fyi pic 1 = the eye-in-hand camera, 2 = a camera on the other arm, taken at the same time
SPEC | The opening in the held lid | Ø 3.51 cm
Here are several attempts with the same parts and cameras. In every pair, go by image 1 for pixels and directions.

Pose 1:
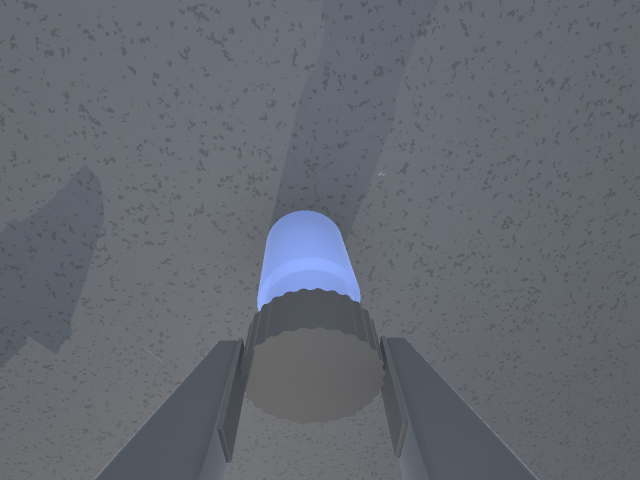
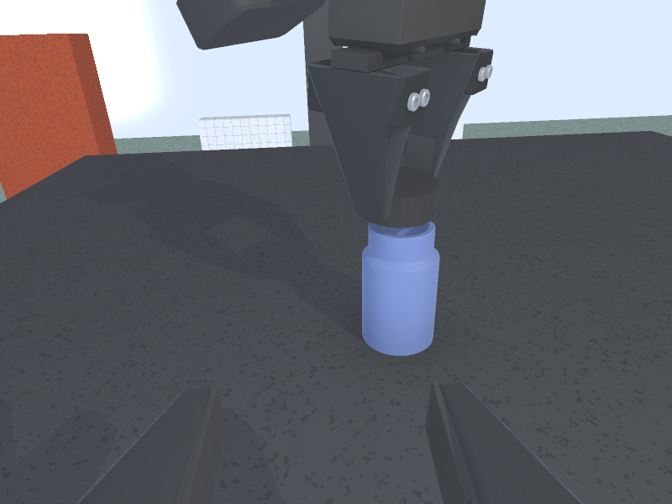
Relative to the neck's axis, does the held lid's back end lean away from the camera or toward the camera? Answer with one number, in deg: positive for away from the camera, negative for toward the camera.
5.2
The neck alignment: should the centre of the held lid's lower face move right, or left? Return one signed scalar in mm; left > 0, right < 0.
0
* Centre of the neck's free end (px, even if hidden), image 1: x=311, y=331

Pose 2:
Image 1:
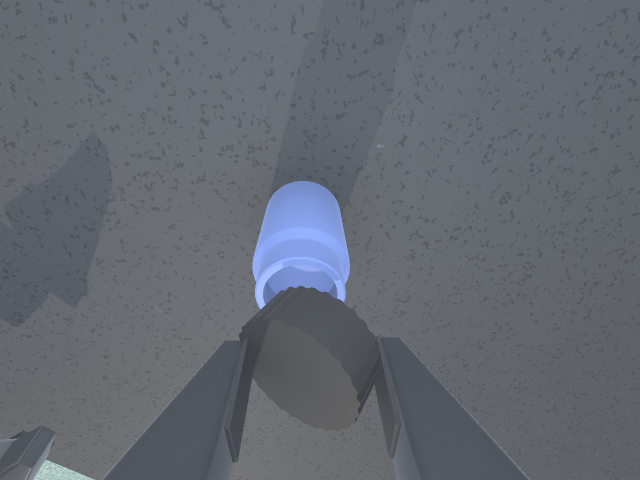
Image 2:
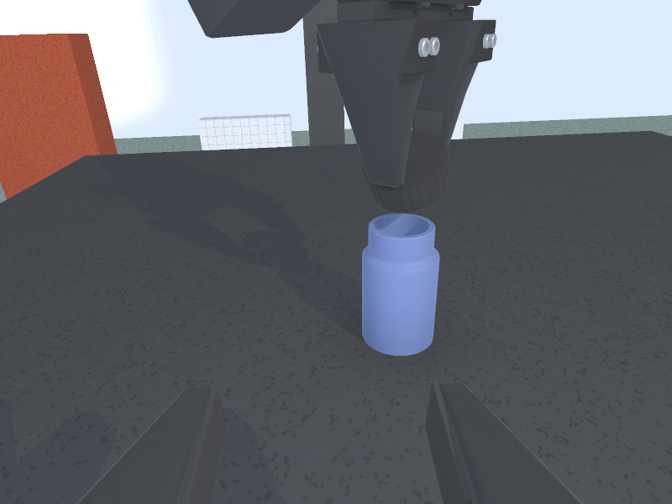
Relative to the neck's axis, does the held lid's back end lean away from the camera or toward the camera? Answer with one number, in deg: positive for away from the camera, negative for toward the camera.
0.7
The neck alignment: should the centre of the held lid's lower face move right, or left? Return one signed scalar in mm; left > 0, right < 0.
7
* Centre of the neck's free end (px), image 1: x=300, y=295

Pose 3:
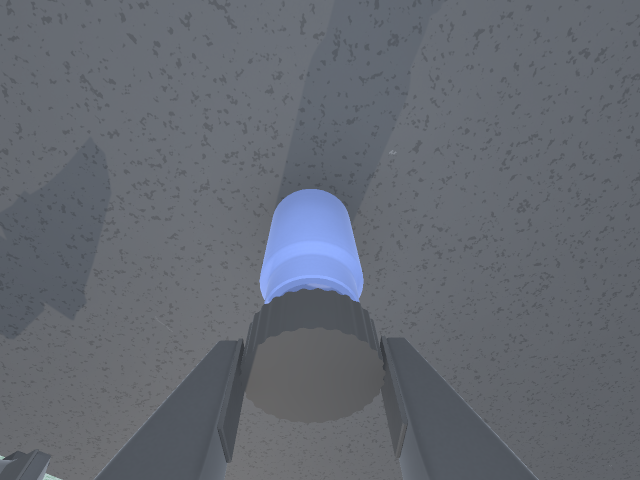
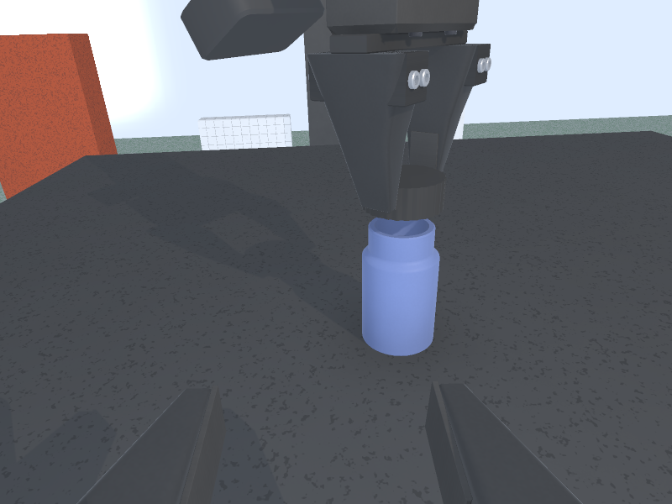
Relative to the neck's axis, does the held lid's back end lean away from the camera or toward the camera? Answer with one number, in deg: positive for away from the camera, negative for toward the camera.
0.0
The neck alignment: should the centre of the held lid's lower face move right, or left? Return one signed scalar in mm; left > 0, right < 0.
0
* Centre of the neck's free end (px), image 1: x=312, y=315

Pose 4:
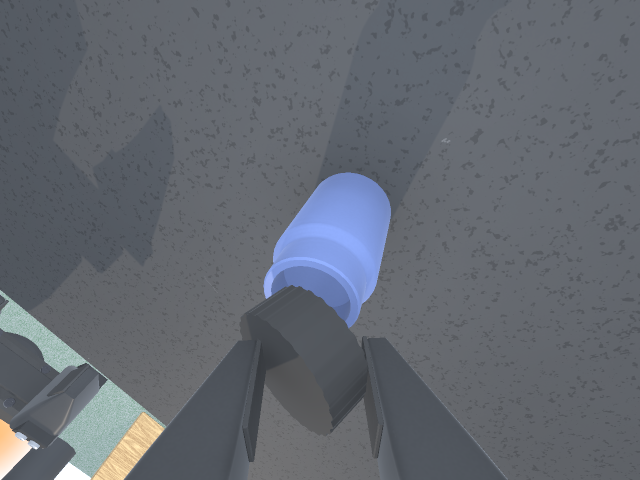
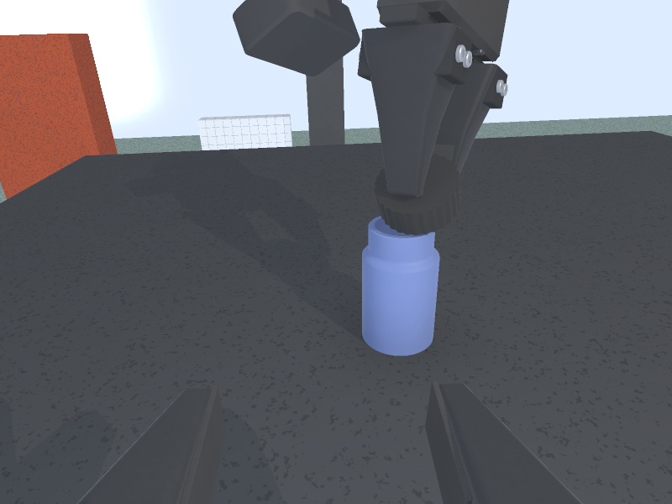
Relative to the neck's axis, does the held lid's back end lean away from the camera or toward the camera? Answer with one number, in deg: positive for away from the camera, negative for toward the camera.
12.0
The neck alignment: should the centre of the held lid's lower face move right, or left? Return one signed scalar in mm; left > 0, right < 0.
8
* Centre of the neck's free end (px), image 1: x=309, y=300

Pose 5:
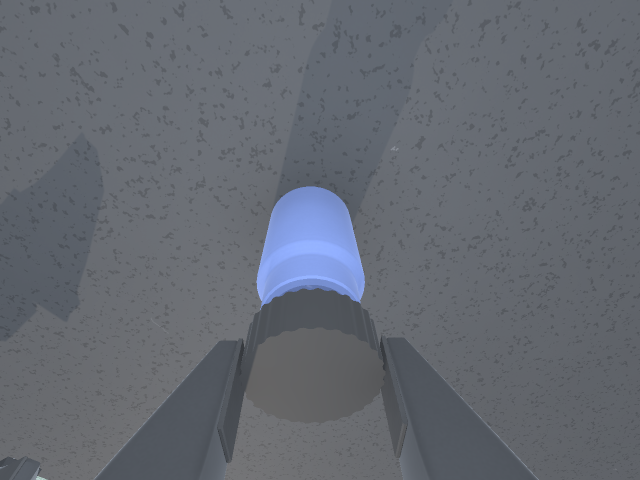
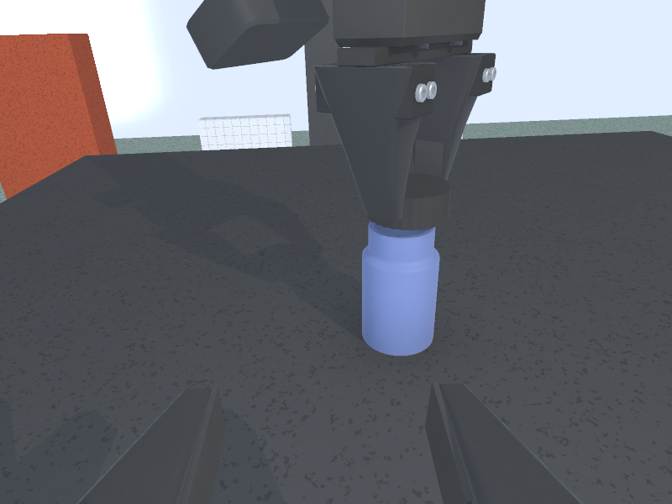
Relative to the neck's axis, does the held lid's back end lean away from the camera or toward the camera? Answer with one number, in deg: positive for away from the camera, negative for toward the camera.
0.0
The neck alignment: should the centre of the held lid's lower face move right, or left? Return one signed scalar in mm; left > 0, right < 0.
0
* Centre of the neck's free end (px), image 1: x=311, y=318
